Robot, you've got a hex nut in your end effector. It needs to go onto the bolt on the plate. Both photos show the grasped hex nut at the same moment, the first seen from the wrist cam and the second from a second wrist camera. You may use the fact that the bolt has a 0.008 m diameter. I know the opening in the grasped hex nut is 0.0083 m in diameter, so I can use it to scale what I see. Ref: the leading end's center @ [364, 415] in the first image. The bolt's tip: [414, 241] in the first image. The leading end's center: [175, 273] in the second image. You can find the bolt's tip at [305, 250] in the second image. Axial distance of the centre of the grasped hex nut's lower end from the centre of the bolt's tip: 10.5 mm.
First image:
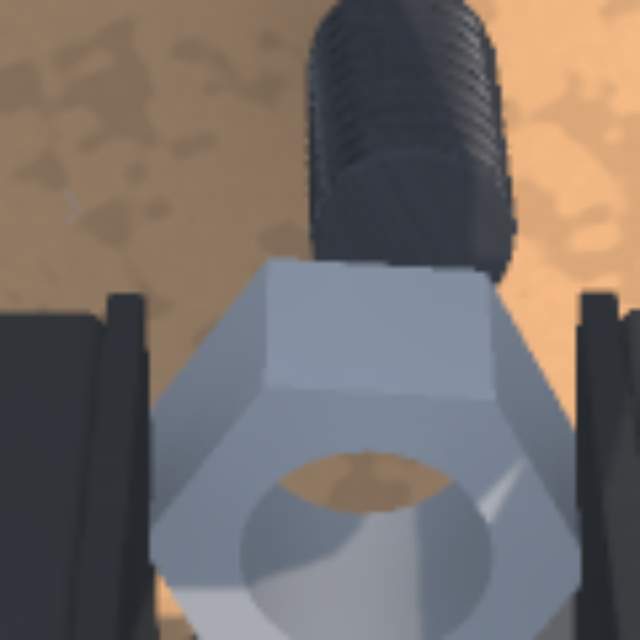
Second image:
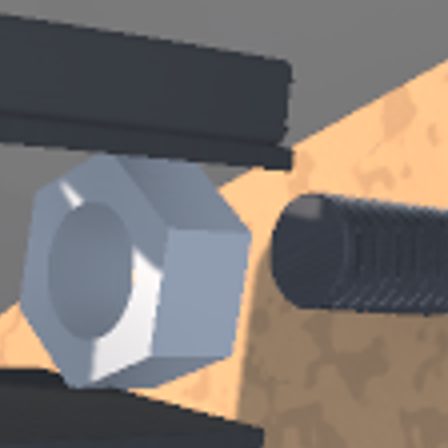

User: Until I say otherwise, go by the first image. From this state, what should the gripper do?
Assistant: Swing the hex nut's tail end 3.2° towards the camera, pivoting on its leading end. Move the hex nut 2.2 mm right. Then guide it straight on.
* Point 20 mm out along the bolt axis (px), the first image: [441, 603]
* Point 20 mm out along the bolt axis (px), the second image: [53, 228]
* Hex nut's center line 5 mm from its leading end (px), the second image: [113, 271]
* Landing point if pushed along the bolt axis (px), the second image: [300, 282]
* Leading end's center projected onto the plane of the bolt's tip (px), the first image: [356, 240]

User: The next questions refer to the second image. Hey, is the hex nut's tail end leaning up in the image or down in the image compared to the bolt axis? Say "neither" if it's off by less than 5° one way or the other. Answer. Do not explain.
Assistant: neither
